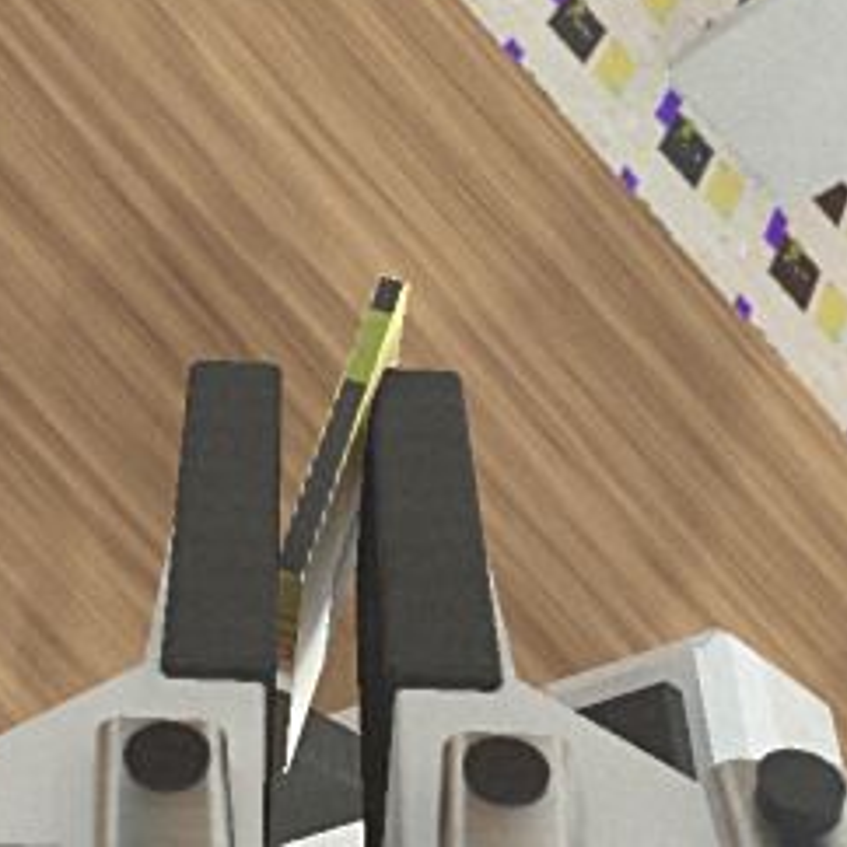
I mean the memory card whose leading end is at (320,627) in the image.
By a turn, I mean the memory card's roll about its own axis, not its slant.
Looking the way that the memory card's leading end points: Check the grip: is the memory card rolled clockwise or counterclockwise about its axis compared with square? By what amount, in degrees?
17° clockwise
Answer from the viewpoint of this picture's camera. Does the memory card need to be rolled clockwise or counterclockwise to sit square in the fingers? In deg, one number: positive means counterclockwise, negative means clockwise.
17
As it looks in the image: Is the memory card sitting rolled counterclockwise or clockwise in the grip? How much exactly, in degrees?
17° clockwise
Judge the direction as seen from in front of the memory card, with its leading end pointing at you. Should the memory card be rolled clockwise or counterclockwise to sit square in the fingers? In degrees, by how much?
17° clockwise
